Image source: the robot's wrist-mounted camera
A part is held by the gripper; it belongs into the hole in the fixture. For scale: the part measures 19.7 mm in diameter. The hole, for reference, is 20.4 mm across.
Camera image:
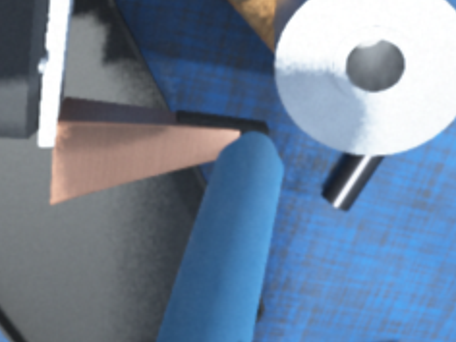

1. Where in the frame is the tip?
[254, 148]
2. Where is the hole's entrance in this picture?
[375, 65]
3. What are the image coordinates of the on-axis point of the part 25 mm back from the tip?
[242, 194]
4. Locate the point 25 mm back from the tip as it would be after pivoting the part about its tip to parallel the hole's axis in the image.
[253, 194]
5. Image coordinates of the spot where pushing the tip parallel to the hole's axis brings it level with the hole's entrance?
[255, 102]
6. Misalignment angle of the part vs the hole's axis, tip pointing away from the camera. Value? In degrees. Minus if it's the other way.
1
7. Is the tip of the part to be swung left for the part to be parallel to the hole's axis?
Yes
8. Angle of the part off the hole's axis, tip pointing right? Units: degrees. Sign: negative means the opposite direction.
7
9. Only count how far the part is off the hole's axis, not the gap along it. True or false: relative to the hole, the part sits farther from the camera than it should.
True
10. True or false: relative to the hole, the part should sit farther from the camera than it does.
False
